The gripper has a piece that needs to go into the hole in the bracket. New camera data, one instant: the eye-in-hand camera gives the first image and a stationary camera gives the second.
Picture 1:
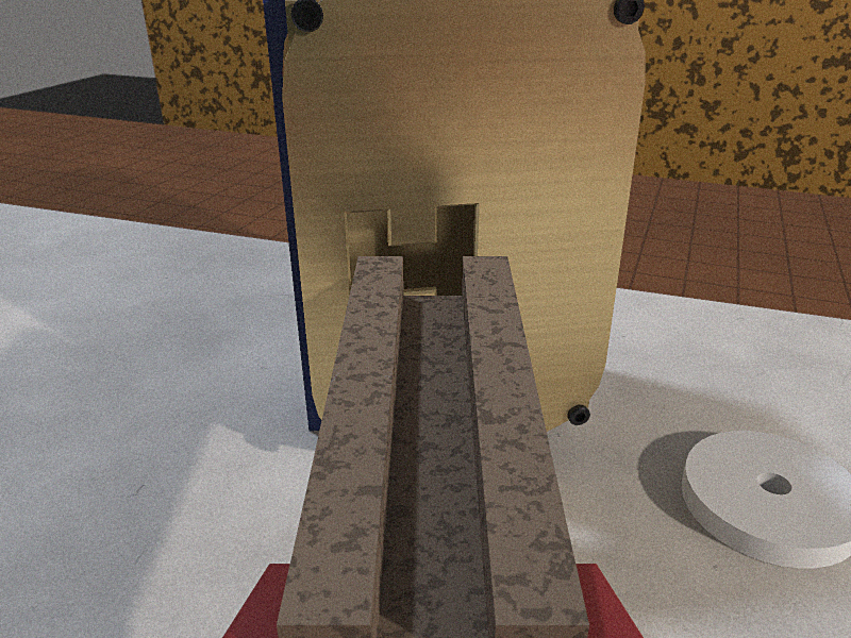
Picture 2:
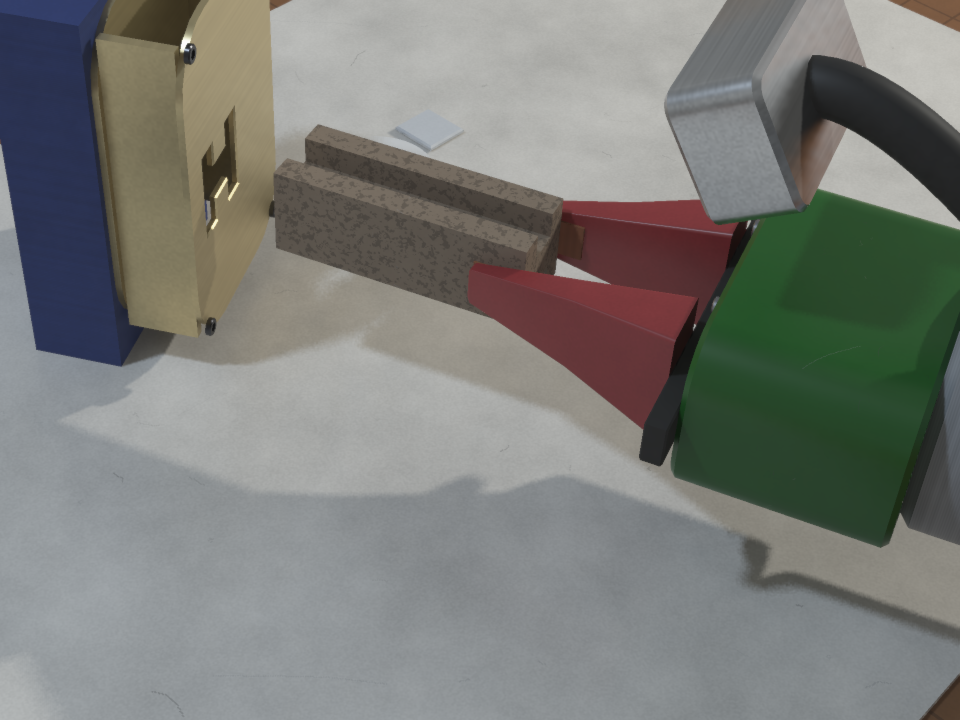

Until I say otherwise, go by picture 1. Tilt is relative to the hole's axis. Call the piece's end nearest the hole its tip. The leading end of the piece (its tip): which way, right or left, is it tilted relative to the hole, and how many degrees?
Right, 10.0°
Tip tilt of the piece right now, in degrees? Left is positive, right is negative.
-10.0°
